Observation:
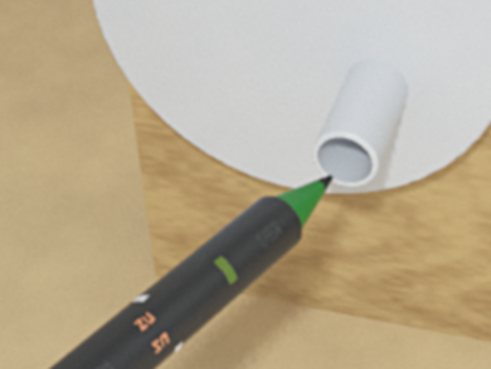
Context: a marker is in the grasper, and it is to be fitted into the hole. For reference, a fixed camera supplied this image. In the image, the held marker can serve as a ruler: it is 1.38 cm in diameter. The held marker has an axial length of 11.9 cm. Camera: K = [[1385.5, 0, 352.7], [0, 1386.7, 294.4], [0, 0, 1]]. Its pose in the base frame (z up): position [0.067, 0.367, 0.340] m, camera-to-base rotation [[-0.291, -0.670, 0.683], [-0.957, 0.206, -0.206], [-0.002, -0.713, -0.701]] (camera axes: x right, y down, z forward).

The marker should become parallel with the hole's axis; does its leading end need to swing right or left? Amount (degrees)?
Left, 17°

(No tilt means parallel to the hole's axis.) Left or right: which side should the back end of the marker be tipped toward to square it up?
Right

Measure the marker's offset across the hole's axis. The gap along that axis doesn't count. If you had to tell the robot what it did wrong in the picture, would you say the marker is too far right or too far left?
I'd say it's too far left.

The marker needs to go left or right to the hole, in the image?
Right

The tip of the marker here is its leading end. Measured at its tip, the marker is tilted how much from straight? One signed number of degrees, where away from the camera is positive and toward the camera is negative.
+3°

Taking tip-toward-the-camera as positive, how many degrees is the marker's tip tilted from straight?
-3 degrees

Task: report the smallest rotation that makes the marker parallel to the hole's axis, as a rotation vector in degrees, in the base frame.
[-4, -7, 16]

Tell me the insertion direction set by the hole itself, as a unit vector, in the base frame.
[0.85, -0.53, 0.00]

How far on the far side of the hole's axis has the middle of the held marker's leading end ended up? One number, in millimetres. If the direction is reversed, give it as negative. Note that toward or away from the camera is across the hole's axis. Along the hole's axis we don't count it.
-0.4

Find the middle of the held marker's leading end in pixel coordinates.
[330, 177]

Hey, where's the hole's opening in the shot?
[344, 160]

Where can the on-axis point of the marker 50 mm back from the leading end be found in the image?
[211, 278]

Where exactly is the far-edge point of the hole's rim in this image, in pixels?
[336, 179]

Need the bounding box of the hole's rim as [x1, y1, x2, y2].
[317, 137, 372, 183]

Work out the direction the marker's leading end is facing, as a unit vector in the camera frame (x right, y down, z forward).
[0.51, -0.50, 0.70]

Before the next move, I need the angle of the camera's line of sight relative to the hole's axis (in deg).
42°

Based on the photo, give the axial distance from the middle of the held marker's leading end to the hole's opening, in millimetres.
8.0 mm

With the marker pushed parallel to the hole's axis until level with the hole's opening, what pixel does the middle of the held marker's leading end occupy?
[339, 157]
